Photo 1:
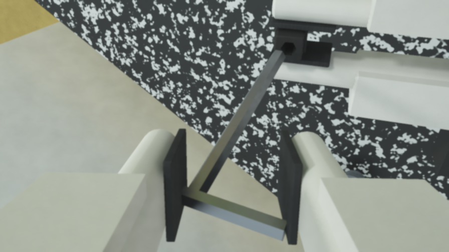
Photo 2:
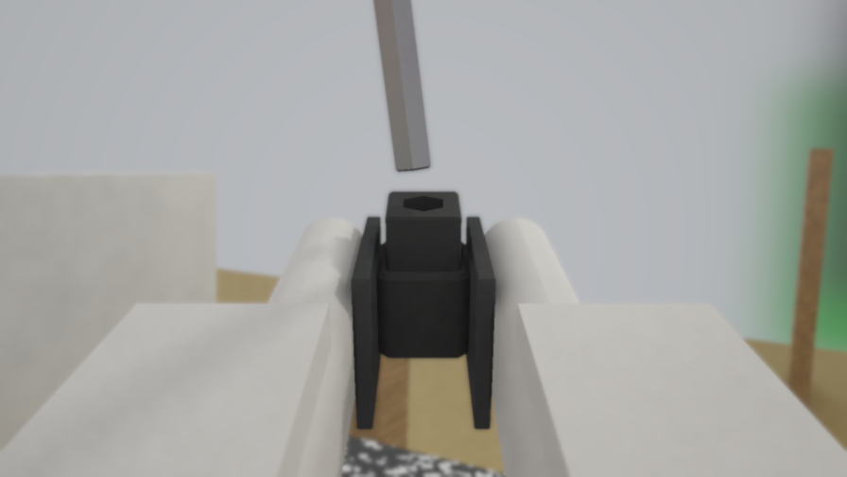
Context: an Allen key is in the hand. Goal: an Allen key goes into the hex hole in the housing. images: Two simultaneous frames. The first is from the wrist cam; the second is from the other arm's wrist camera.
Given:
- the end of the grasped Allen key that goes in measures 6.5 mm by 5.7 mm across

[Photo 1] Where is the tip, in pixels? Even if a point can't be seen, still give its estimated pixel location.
[279, 55]
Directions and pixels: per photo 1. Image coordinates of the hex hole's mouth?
[288, 48]
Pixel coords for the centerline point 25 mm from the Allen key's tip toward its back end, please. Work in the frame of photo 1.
[259, 87]
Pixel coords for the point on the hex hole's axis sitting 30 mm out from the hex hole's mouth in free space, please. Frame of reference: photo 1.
[281, 81]
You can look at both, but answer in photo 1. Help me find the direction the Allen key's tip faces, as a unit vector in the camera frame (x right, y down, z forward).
[0.41, -0.64, 0.65]
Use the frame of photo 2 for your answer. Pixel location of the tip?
[413, 169]
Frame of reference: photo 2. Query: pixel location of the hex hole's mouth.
[423, 203]
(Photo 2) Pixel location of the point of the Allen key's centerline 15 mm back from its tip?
[401, 73]
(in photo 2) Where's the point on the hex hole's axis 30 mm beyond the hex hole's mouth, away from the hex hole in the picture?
[423, 2]
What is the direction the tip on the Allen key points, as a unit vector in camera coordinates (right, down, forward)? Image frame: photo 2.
[0.12, 0.97, 0.19]
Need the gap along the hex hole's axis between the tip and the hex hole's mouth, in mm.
4.4
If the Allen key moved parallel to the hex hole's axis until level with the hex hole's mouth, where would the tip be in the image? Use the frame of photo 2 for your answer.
[414, 195]
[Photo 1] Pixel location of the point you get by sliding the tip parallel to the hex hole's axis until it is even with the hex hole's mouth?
[280, 51]
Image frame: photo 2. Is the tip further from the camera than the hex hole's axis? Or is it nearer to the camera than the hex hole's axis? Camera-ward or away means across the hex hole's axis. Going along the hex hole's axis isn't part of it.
Further
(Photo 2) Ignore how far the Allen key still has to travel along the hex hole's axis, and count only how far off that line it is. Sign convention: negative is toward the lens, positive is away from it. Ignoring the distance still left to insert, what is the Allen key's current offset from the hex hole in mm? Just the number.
3.8
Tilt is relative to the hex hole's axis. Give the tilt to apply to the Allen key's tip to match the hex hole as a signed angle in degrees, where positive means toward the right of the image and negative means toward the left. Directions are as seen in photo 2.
-7°
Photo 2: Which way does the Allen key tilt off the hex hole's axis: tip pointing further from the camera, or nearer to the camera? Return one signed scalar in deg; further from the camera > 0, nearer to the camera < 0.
-12
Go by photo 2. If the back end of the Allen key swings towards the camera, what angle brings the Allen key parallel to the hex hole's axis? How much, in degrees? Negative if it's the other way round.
12
